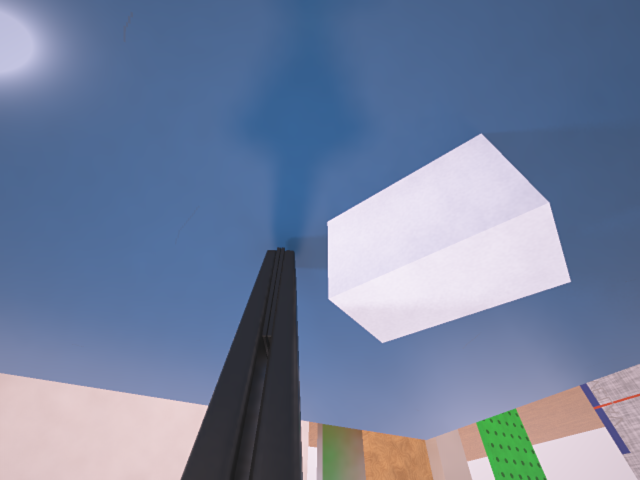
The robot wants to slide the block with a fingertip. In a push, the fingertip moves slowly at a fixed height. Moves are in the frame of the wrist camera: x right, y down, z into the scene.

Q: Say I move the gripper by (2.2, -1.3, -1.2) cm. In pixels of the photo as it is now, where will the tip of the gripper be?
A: (350, 221)

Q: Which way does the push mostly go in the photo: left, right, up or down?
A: right

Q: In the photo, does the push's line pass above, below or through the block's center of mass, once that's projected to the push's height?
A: Above it

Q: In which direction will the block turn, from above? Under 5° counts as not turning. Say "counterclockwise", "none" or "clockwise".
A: clockwise
